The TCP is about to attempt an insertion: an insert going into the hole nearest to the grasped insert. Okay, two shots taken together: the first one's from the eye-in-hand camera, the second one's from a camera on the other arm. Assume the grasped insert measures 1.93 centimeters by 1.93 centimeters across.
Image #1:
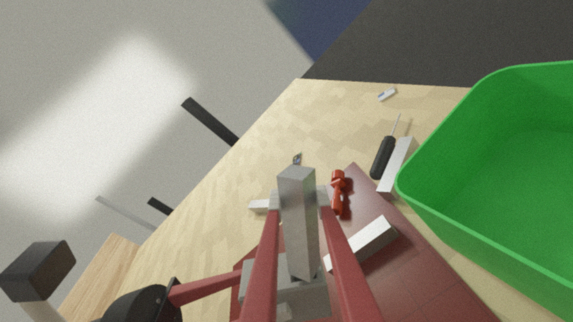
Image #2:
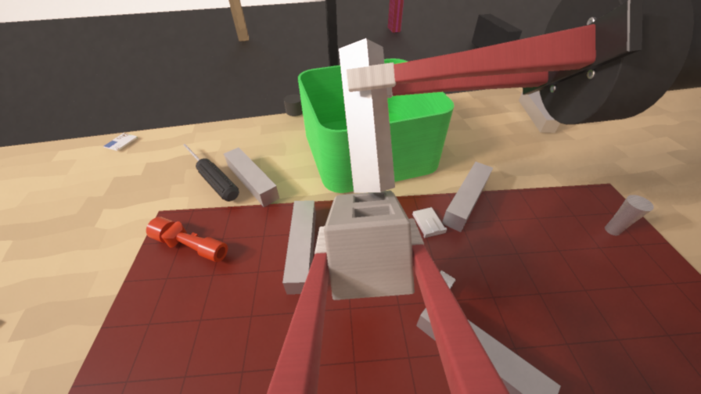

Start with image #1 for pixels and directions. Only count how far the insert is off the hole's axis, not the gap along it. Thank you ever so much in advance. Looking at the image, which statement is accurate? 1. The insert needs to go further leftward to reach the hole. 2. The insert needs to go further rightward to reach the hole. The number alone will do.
1
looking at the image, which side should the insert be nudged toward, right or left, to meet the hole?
left
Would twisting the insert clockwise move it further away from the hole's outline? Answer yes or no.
Yes
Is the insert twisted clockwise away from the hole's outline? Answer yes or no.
Yes
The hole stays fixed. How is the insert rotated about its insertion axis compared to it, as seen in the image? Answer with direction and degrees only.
clockwise 34 degrees
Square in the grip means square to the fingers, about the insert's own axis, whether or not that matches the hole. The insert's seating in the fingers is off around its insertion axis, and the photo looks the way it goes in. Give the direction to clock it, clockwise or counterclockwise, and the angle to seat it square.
counterclockwise, 31°
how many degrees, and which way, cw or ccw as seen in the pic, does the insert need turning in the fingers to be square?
31° ccw
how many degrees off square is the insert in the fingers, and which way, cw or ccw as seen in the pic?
31° cw
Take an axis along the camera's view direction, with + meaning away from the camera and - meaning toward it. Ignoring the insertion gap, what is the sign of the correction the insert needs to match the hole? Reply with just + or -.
+
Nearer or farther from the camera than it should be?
nearer
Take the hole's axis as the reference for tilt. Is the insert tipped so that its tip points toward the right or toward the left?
Its tip points toward the left.
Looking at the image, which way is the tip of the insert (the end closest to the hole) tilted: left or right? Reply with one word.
left
